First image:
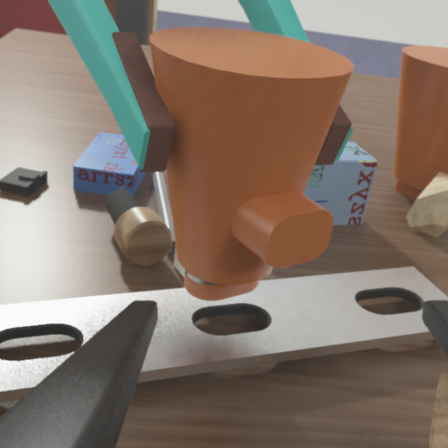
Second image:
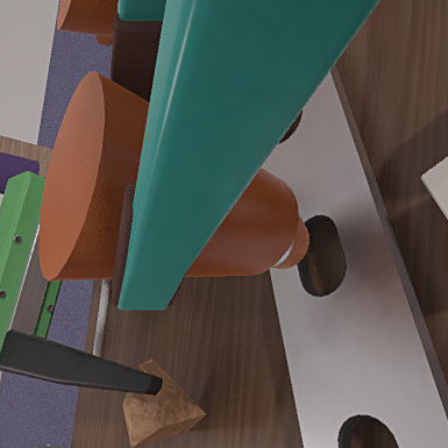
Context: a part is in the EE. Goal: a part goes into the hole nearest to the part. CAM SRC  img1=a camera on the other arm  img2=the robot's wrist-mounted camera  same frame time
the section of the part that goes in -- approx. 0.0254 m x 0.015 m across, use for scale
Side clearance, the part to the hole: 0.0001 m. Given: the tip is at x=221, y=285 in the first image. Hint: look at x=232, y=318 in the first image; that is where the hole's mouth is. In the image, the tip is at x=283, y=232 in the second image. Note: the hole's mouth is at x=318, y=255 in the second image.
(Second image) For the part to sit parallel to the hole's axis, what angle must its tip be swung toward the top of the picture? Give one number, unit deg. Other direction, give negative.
0.0
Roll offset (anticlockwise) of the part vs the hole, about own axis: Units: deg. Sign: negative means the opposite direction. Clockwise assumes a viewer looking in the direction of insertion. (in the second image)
+13.0
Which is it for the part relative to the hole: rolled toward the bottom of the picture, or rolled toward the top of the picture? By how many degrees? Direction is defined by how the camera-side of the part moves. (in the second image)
up, 13.0°
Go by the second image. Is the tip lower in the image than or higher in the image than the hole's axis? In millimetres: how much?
higher, 4.3 mm
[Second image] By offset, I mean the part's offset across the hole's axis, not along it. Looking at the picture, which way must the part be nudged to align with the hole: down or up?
Down
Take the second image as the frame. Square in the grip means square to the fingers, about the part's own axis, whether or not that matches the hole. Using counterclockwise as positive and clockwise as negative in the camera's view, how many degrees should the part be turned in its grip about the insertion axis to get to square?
-10.4°
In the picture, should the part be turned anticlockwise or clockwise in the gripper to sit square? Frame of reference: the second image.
clockwise
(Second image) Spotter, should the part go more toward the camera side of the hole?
Yes
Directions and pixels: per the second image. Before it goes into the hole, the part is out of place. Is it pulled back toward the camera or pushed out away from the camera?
Pushed out
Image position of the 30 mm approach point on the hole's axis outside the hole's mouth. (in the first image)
x=244, y=236
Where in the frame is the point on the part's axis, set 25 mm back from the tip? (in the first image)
x=231, y=212
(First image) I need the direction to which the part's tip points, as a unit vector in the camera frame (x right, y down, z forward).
[-0.13, 0.84, 0.53]
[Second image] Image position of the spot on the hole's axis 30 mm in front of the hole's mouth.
x=238, y=237
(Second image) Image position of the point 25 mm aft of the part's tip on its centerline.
x=215, y=216
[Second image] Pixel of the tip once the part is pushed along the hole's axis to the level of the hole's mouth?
x=316, y=240
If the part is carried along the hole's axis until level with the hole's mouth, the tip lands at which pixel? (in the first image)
x=217, y=319
